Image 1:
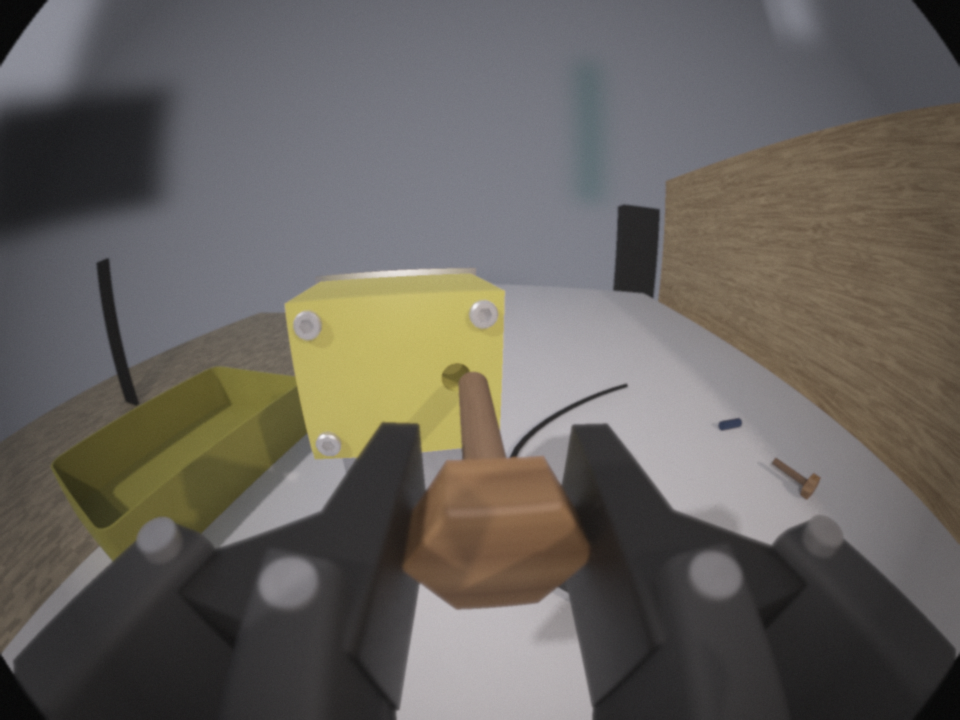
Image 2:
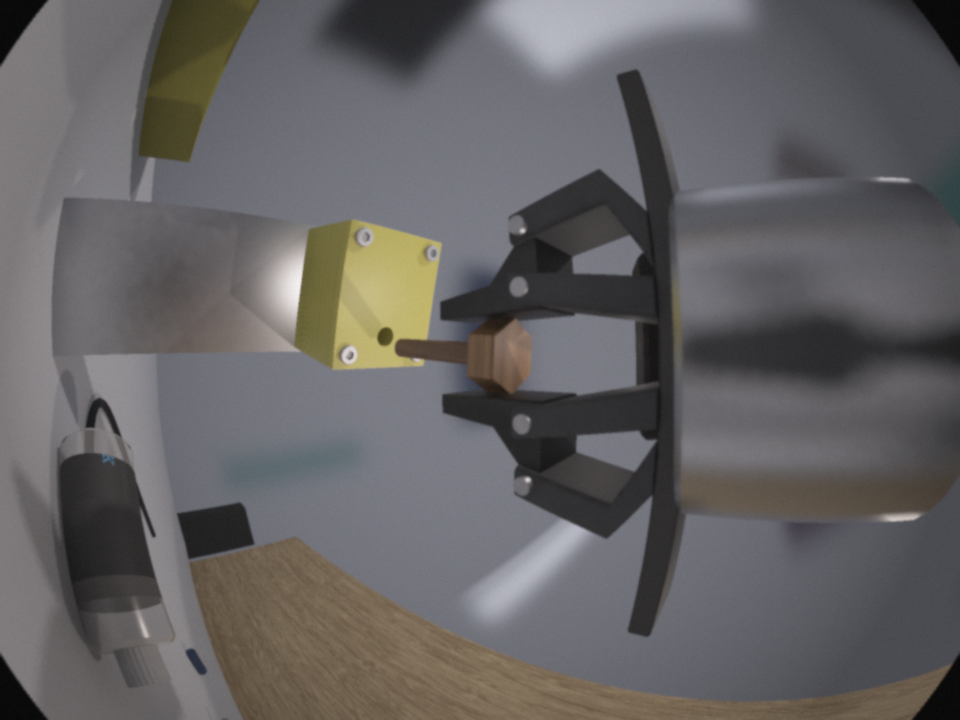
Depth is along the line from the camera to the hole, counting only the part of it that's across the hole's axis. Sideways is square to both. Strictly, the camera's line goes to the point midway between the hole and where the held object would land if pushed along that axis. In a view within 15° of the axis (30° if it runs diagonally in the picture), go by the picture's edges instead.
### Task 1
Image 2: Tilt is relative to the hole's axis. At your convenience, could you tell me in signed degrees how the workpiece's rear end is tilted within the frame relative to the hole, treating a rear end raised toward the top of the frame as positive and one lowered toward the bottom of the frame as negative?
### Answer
+8.3°
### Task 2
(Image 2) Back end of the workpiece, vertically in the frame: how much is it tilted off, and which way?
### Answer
8.3°, up
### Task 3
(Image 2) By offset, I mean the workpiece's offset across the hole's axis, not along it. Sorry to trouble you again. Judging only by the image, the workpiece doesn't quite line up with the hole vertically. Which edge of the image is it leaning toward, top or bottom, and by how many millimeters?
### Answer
Bottom, 2 mm
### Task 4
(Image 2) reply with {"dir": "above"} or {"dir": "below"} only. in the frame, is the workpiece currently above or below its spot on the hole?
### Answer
{"dir": "below"}
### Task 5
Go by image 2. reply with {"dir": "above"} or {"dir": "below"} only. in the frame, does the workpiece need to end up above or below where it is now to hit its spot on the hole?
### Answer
{"dir": "above"}
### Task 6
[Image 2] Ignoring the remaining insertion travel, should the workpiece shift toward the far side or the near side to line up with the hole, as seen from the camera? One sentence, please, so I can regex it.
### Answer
It should shift toward the near side.
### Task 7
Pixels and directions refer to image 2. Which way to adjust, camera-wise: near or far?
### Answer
Near.
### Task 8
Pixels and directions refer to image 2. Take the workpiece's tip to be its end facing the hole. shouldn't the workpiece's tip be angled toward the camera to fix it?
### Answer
yes
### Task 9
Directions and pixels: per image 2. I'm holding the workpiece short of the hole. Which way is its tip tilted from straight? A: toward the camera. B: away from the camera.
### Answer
B
